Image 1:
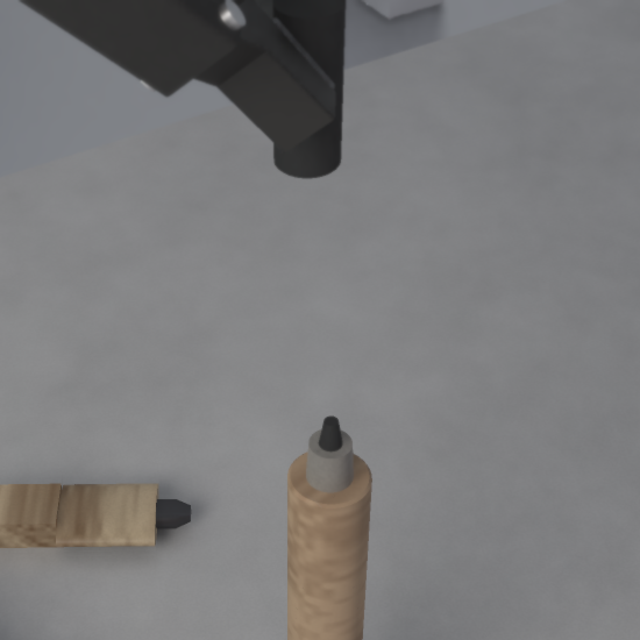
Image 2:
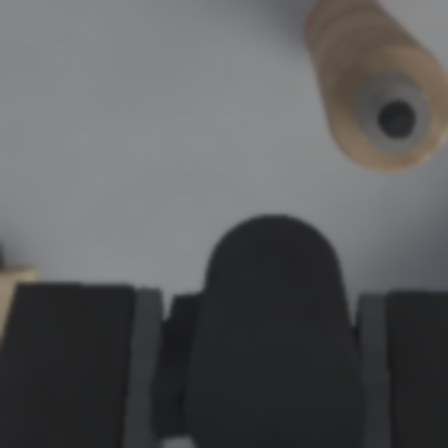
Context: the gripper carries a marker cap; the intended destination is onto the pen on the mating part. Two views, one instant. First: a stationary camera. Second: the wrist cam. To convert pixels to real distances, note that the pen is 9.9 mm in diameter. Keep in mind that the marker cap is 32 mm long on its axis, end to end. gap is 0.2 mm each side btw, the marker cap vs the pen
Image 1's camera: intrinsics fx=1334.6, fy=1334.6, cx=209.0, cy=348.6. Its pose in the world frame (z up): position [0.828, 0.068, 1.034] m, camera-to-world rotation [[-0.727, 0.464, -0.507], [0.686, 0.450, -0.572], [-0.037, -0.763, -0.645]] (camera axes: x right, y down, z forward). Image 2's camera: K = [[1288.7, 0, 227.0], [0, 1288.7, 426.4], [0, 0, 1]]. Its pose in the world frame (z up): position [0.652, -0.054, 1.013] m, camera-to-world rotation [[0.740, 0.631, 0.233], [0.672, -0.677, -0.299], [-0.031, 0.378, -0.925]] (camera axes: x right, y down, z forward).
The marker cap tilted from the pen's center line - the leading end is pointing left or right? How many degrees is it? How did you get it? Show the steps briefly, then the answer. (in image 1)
Leading end at (307, 161)
30 mm back along its center line: (309, 10)
If it were straight, that would be at (309, 10)
The difference has a component of 0.0 px left
At about 5.88 px/mm, that's 0.0 / 5.88 = 0.0 mm
Its rear end leans asin(0.0 / 30) = 0° that way
Answer: 0°
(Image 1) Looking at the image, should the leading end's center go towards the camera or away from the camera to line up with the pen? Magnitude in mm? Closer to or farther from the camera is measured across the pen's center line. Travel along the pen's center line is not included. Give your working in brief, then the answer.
Leading end at (307, 161), pen at (331, 421)
Gap along the axis ≈ 50.8 mm
Pushed straight on, it lands at (304, 367)
Its miss has a component of 52.5 px away from the camera
Scale that way ≈ 3.28 px/mm
Offset = 52.5 / 3.28 = 16.0 mm
Answer: 16.0 mm towards
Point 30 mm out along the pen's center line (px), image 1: (334, 303)
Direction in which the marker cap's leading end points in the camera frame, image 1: [0.04, 0.76, 0.65]
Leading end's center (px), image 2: (273, 280)
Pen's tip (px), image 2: (401, 127)
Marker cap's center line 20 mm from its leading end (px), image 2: (274, 352)
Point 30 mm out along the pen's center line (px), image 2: (428, 174)
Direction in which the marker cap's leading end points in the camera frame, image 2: [0.03, -0.38, 0.93]
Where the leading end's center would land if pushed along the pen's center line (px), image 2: (272, 171)
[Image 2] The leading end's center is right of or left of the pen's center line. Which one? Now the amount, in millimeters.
16.0 mm left
